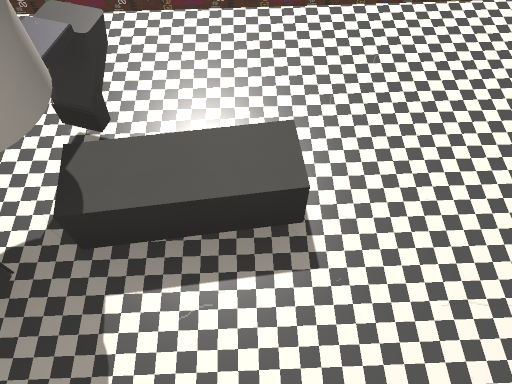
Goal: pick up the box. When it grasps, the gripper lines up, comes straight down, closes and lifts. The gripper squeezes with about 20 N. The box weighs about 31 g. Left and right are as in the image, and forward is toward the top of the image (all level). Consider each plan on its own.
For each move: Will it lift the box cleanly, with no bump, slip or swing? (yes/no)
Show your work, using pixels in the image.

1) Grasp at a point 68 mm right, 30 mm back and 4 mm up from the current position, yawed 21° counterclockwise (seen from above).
Open fingertips: (178, 167) and (173, 338)
Their height above the table: 14 mm
Way in: a finger hits the box at (146, 145).
Answer: no

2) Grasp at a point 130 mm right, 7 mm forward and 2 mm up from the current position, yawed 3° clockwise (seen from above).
Open fingertips: (289, 244) and (334, 114)
Their height above the table: 13 mm
Way in: clear.
The fingers overlap it by 19 mm from their tips.
They meet a corner or a slope.
That's too steep for friction to hold.
Answer: no

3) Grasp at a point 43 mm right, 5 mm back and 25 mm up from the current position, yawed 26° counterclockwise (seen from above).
Open fingertips: (115, 99) and (114, 255)
Their height above the table: 35 mm
Way in: clear.
Between the pads: nothing. They close 3 mm short of it.
Answer: no

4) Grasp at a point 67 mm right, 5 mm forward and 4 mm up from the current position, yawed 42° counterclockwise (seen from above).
Open fingertips: (154, 118) and (213, 243)
Their height above the table: 14 mm
Way in: clear.
The fingers overlap it by 18 mm from their tips.
Width at the pads: 43 mm
Once gripped, the pads press on it head-on.
Weight: about 31 g
Center of mass: (187, 184), 1 mm horizontally from the middle of where it's gripped
The pads can hold that.
Answer: yes

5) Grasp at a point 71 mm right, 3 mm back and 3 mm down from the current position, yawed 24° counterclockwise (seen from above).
Open fingertips: (187, 133) and (195, 276)
Their height above the table: 7 mm
Way in: clear.
The fingers overlap it by 25 mm from their tips.
Width at the pads: 36 mm
Once gripped, the pads press on it head-on.
Weight: about 31 g
Center of mass: (187, 184), 0 mm horizontally from the middle of where it's gripped
The pads can hold that.
Answer: yes

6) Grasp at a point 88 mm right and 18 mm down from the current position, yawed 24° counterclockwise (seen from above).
Open fingertips: (221, 147) and (237, 282)
Their height above the table: -8 mm
Way in: a finger hits the table at (262, 274).
Answer: no
